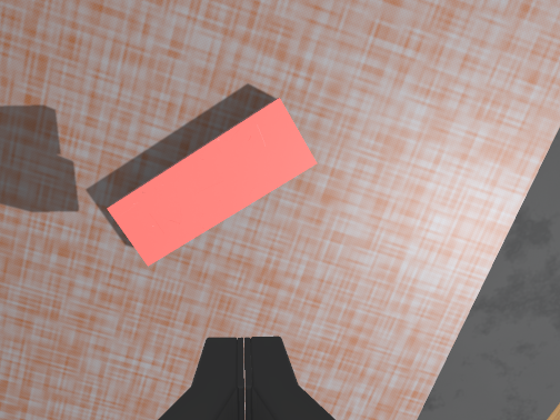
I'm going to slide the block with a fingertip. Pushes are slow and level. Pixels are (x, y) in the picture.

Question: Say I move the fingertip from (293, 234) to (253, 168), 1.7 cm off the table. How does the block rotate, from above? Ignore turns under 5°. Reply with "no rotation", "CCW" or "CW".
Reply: CCW

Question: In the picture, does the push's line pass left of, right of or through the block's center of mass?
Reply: Right of it

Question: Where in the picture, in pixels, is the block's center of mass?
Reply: (211, 182)

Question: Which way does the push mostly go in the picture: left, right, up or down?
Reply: up
